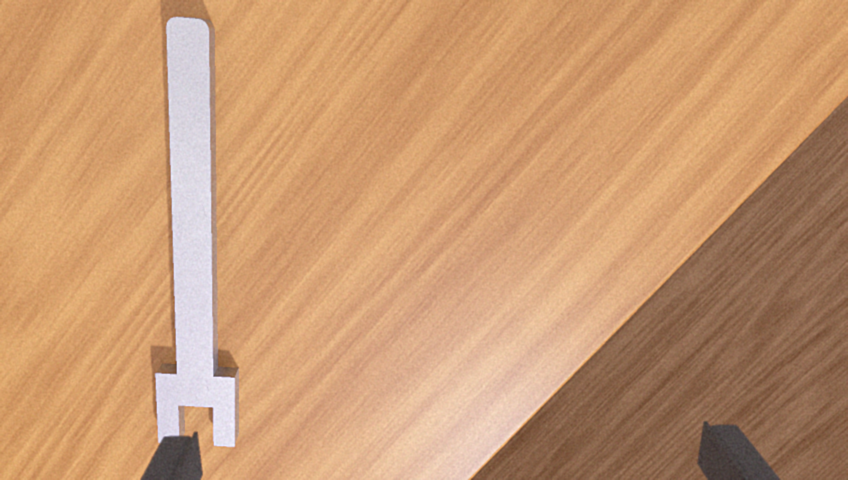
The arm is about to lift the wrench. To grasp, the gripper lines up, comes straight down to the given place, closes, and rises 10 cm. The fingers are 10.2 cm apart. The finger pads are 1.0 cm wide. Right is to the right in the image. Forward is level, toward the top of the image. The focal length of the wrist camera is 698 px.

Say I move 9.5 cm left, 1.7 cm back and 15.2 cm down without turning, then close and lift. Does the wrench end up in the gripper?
Yes.
